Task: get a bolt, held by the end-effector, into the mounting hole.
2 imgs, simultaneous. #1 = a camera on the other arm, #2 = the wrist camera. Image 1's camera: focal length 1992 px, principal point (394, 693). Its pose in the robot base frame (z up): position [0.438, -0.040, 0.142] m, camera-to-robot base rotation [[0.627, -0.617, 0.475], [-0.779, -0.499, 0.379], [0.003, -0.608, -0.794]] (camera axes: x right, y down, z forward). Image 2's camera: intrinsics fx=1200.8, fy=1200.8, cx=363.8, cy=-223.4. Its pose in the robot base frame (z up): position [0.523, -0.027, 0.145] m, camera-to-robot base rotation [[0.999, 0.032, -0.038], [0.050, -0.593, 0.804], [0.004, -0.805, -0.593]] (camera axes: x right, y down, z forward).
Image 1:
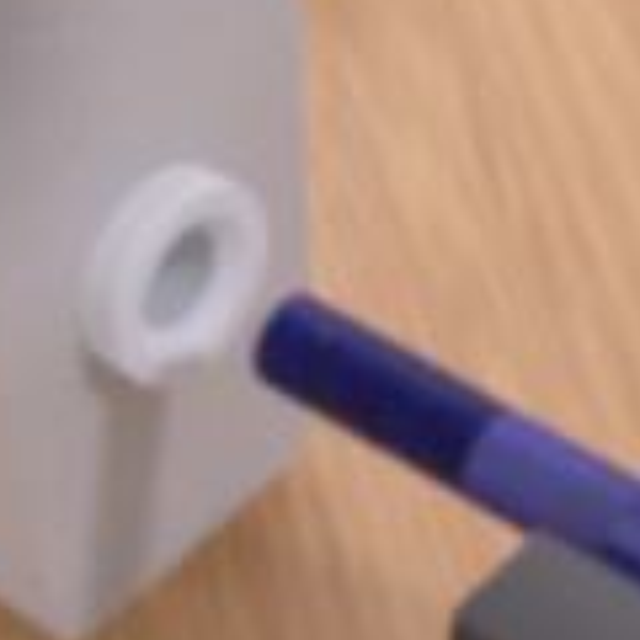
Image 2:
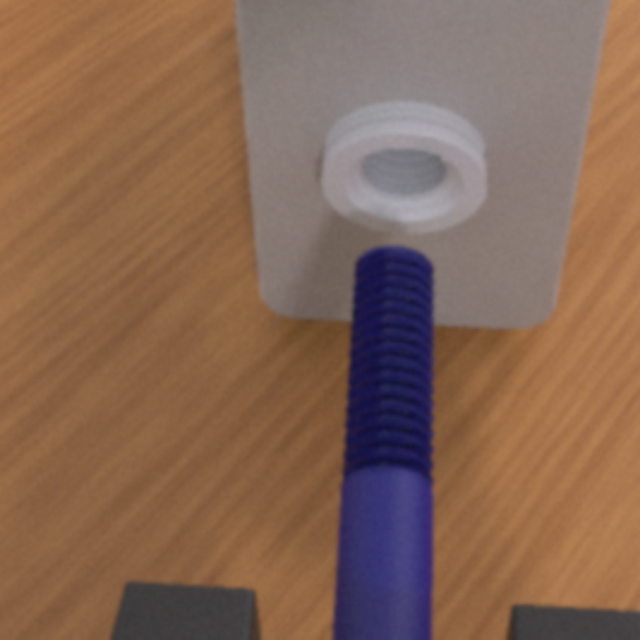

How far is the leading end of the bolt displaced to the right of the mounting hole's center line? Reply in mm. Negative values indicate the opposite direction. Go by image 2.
-1
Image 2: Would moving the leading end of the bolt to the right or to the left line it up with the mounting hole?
Right
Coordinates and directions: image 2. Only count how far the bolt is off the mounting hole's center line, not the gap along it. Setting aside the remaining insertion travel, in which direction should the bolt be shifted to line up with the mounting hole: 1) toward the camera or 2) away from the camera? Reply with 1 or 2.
2
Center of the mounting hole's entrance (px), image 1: (195, 288)
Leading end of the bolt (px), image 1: (282, 336)
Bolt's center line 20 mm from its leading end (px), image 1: (489, 454)
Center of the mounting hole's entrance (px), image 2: (403, 185)
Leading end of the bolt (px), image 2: (394, 266)
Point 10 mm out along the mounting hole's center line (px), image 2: (401, 274)
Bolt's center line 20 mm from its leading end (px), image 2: (387, 485)
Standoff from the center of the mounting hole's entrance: 10 mm
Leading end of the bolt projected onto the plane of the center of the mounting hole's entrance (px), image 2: (397, 179)
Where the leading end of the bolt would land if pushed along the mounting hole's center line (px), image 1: (188, 283)
